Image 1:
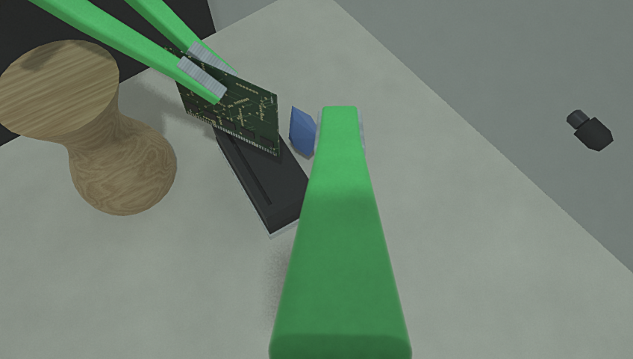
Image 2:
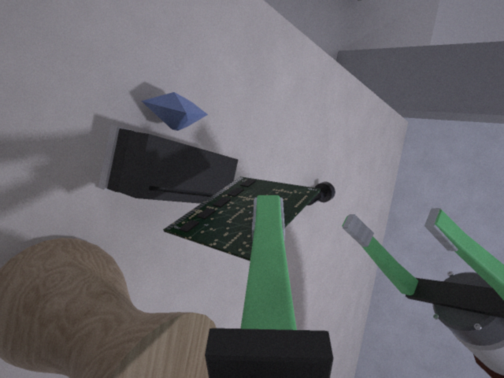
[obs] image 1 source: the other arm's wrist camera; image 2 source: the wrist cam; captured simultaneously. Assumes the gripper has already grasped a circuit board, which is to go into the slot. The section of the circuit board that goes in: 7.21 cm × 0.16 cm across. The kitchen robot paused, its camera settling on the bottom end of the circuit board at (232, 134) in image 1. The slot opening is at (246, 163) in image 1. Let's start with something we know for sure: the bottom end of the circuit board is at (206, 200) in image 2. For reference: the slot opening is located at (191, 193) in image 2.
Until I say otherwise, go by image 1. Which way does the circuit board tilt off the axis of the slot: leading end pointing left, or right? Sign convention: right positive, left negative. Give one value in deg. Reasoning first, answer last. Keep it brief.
Leading end at (232, 134)
50 mm back along its center line: (221, 84)
If it were straight, that would be at (217, 86)
The difference has a component of 4.8 px right
At about 1.79 px/mm, that's 4.8 / 1.79 = 2.7 mm
Its rear end leans asin(2.7 / 50) = 3° that way, so its leading end points left
Final answer: -3
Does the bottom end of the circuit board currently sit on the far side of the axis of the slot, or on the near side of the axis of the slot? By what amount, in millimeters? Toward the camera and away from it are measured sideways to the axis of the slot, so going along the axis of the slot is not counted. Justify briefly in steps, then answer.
Image 1: leading end at (232, 134), slot at (246, 163)
Image 2: leading end at (206, 200), slot at (191, 193)
Let g be the gap along the axis, d the offset away from image 1's camera, and s the offset to the right in image 1
s ≈ -2.9 mm
In image 1 it looks 21.4 mm out along the axis: 0.49 g + 0.87 d + 0.01 s = 21.4
In image 2 it looks 10.2 mm out along the axis: 0.7 g - 0.71 d + 0.05 s = 10.2
Solving: g = 25.3 mm, d = 10.4 mm
Final answer: far side, 10.4 mm
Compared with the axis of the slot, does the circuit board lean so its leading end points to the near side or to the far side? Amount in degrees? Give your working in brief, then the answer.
Leading end at (232, 134)
50 mm back along its center line: (221, 84)
If it were straight, that would be at (217, 86)
The difference has a component of 1.0 px to the far side
At about 1.4 px/mm, that's 1.0 / 1.4 = 0.7 mm
Its rear end leans asin(0.7 / 50) = 1° that way, so its leading end points to the near side
Final answer: near side, 1 degree
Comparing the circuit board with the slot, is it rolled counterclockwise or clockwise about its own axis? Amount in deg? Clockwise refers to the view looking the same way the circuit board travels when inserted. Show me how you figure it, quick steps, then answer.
Across its leading end, its midline runs from (189, 113) to (277, 155)
Matched to the slot, that would run from (210, 97) to (256, 173)
So it's rolled about 32° counterclockwise
Final answer: counterclockwise, 32 degrees
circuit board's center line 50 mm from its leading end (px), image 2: (272, 215)
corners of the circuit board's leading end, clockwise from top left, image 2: (164, 227), (238, 177), (239, 179), (165, 230)
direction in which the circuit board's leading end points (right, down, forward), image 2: [-0.80, -0.14, 0.58]
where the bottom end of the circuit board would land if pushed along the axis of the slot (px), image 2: (180, 192)
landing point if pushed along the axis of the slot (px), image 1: (238, 152)
